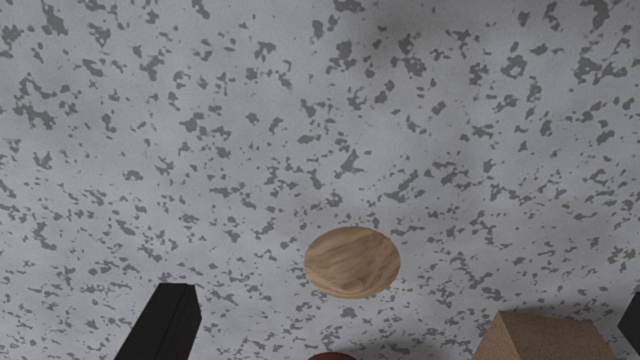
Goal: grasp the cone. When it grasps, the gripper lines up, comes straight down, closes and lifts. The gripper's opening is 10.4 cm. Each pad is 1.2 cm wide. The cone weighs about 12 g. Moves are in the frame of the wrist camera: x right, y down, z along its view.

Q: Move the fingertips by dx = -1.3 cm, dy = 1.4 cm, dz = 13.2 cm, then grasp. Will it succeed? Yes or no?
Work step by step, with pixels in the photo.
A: Open fingertips: (246, 255) and (425, 257)
Their height above the table: 1.0 cm
Way in: clear.
The fingers overlap it by 0.5 cm from their tips.
They meet a corner or a slope.
That's too steep for friction to hold.
Answer: No
